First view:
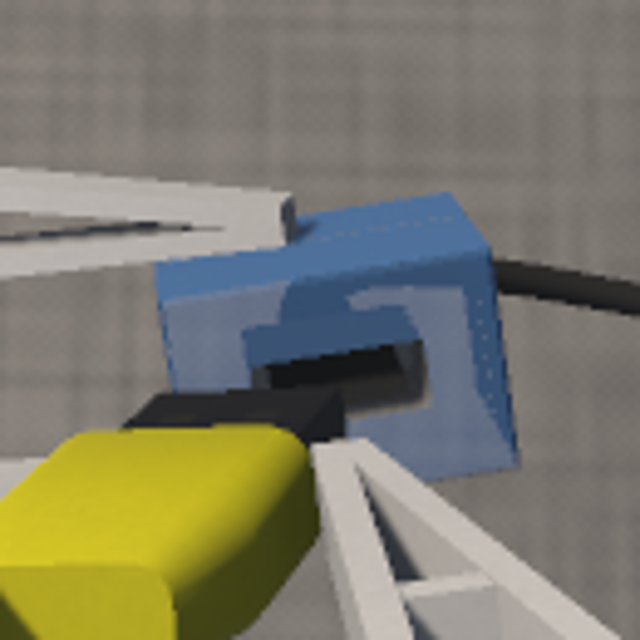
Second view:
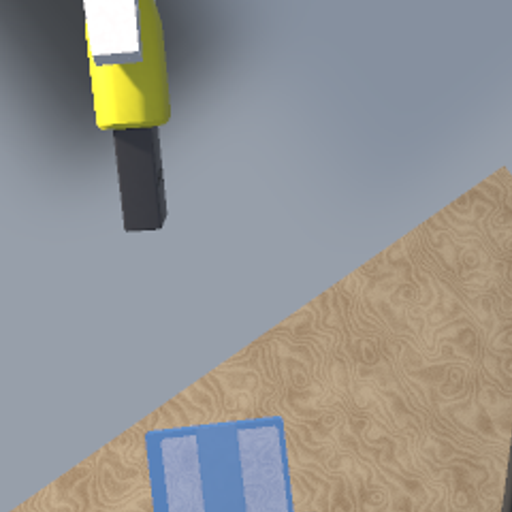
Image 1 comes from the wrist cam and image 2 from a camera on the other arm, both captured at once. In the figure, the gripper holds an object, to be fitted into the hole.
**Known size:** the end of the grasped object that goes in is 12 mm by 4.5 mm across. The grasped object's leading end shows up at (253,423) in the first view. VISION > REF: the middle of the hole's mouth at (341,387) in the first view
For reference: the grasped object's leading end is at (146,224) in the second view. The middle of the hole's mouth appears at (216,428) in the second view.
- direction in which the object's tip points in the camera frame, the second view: [0.07, 0.95, 0.31]
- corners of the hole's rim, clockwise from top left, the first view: (248,366), (423,338), (433,407), (259,435)
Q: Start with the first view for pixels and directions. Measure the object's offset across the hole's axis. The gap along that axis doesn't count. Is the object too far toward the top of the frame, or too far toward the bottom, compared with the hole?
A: Too far toward the top
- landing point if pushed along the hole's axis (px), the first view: (233,328)
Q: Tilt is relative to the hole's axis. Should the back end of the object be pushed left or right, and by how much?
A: Right, 20.6°
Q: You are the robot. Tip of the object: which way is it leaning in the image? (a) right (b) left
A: a
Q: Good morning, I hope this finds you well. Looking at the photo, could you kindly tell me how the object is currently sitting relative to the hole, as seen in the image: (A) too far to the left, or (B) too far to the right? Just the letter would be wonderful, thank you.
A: A
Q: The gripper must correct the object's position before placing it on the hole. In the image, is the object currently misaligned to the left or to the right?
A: To the left
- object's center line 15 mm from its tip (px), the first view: (171,511)
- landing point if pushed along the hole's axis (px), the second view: (170,430)
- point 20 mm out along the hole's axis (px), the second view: (199,276)
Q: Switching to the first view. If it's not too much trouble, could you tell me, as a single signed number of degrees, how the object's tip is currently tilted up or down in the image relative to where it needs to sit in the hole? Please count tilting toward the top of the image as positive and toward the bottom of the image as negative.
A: +4.6°
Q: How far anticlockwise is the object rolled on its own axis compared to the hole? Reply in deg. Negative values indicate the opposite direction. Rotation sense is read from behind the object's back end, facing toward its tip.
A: -1.3
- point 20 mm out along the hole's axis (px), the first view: (368,464)
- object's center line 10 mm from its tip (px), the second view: (137,141)
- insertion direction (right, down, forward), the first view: [-0.07, -0.19, 0.98]
